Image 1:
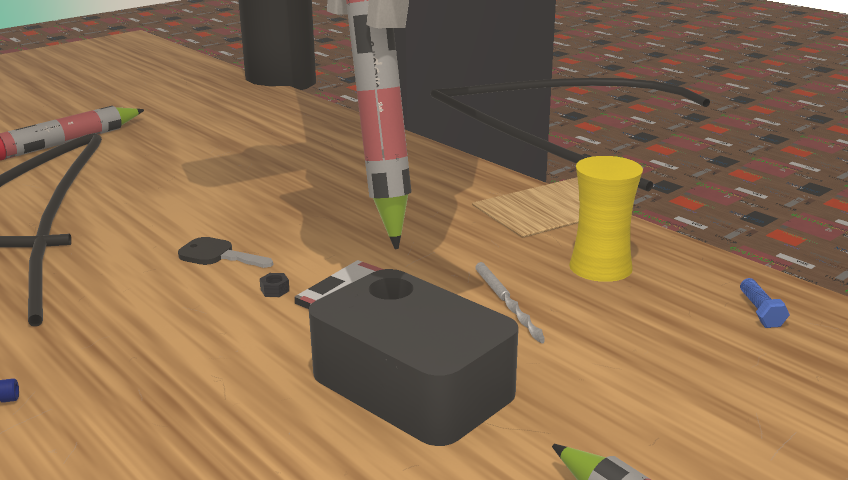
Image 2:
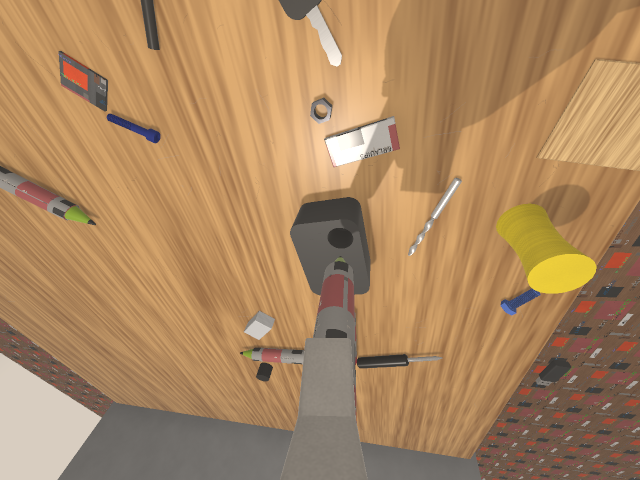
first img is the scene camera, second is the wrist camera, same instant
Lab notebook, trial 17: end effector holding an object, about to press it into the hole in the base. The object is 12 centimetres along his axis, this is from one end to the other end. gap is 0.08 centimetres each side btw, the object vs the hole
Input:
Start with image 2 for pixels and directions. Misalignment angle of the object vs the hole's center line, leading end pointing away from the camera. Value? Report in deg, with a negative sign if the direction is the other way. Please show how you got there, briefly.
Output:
If it were straight, the object would be seen about 42° from end-on
It's seen about 26° from end-on
Its back end leans 42 - 26 = 16° towards the camera, so its leading end points away from the camera
=> 16
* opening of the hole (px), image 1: (391,288)
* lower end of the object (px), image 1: (396,248)
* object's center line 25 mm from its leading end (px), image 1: (389,190)
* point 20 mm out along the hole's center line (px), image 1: (389,246)
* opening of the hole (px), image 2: (340,238)
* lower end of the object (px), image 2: (340,257)
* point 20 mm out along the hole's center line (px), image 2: (337,256)
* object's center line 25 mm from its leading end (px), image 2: (339,275)
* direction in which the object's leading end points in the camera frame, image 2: [0.11, -0.38, 0.92]
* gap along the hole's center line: 19.0 mm
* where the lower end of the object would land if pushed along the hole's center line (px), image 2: (343,240)
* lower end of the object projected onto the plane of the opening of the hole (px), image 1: (397,288)
